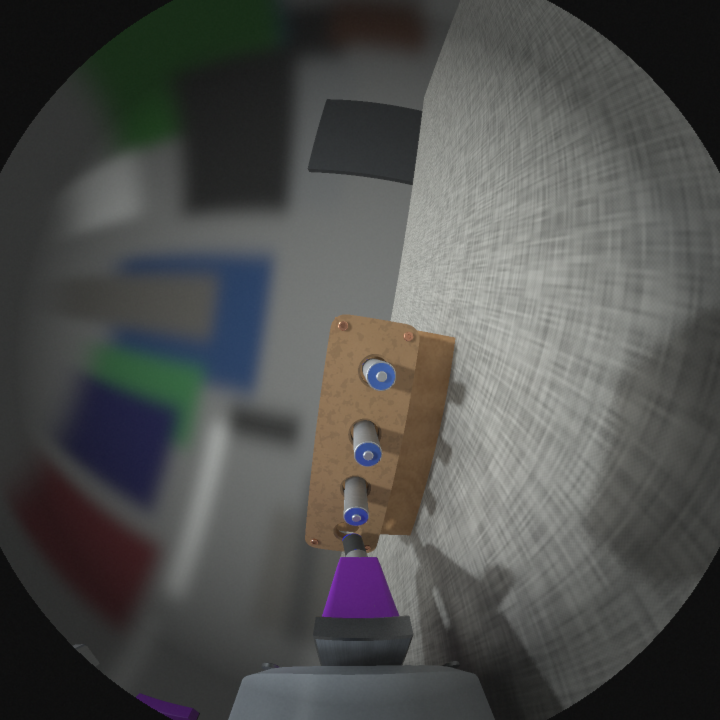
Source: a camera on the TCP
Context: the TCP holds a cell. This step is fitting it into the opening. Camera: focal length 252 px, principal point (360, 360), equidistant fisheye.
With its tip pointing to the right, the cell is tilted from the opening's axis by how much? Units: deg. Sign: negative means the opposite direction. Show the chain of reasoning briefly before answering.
Tip at (352, 540)
10 mm back along its center line: (355, 551)
If it were straight, that would be at (352, 552)
The difference has a component of 2.9 px to the right
At about 2.03 px/mm, that's 2.9 / 2.03 = 1.4 mm
Its rear end leans asin(1.4 / 10) = 8° that way, so its tip points to the left
So: -8
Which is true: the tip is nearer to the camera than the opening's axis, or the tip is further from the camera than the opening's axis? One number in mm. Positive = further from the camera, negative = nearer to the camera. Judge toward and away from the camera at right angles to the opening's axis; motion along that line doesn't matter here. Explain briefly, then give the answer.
Tip at (352, 540), opening at (347, 531)
Gap along the axis ≈ 4.4 mm
Pushed straight in, it lands at (352, 535)
Its miss has a component of 3.0 px further from the camera
Scale that way ≈ 1.29 px/mm
Offset = 3.0 / 1.29 = 2.3 mm
So: 2.3
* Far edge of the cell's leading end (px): (352, 546)
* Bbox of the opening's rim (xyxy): [335, 523, 359, 540]
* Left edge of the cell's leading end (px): (342, 540)
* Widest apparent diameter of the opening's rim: 25 px
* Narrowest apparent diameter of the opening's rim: 17 px
